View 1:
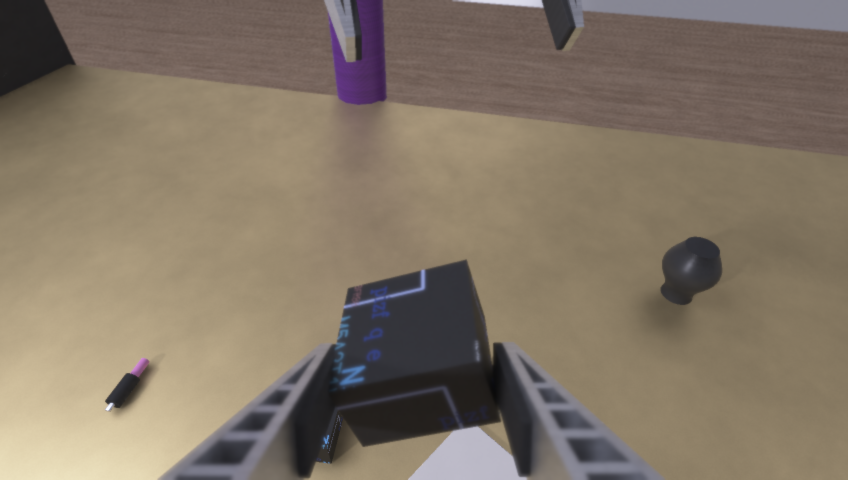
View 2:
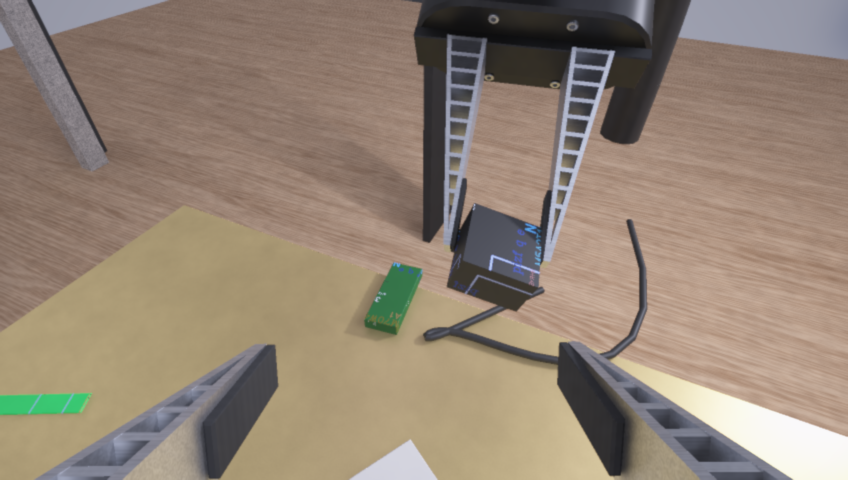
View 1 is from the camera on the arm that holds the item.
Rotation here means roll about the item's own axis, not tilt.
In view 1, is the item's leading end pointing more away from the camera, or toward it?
Away

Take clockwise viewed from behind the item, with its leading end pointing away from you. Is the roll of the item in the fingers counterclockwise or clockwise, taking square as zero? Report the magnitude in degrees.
16° counterclockwise

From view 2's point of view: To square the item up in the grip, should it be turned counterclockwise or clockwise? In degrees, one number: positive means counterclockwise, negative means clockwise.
16

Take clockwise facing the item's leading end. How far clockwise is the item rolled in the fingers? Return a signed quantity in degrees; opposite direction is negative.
16
